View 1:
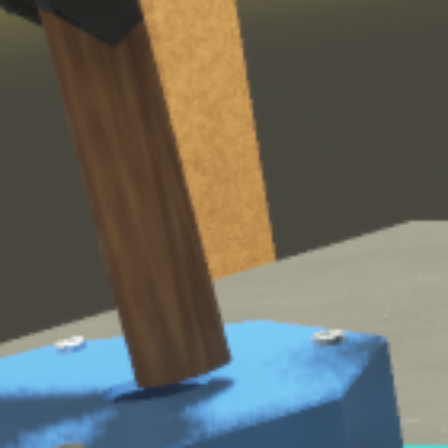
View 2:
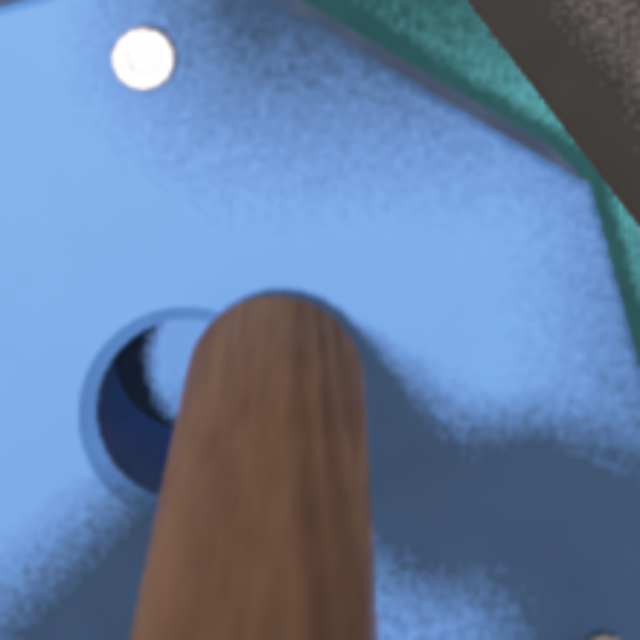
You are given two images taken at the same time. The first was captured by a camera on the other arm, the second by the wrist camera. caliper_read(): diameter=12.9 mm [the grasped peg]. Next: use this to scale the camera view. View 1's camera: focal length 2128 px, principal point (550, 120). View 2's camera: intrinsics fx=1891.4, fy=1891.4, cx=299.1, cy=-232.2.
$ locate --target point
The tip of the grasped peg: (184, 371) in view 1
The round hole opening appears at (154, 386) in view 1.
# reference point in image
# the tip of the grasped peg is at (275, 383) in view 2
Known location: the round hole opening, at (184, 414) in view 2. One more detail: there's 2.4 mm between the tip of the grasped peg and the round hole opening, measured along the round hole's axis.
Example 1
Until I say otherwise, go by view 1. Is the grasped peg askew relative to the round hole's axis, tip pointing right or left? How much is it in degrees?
Right, 5°
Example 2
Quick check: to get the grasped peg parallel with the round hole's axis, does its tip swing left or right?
Left
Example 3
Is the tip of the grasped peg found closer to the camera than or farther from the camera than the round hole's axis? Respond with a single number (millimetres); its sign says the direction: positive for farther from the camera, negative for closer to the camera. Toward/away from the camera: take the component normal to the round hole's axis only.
-6
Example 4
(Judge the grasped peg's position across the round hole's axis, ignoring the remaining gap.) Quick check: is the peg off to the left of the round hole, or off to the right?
It's off to the right.
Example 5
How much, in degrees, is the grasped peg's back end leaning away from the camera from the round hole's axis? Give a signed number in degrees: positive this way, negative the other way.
1
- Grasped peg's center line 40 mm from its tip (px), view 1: (109, 80)
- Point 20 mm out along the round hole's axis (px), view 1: (130, 242)
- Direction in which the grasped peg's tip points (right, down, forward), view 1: [0.23, 0.97, 0.10]
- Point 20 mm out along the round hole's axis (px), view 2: (172, 508)
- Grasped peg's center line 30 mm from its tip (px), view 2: (259, 577)
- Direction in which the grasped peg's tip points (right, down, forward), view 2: [0.02, -0.04, 1.00]
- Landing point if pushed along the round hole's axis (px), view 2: (274, 374)
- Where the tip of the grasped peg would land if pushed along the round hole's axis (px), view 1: (187, 389)
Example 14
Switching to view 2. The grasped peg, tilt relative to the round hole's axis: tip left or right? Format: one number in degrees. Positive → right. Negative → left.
2
